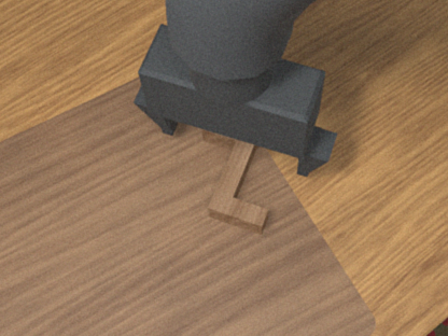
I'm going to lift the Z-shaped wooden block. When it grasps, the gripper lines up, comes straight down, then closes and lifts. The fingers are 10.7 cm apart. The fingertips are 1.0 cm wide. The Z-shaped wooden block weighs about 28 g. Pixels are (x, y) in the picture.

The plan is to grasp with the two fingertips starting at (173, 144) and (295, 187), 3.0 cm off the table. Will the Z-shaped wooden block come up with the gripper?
No
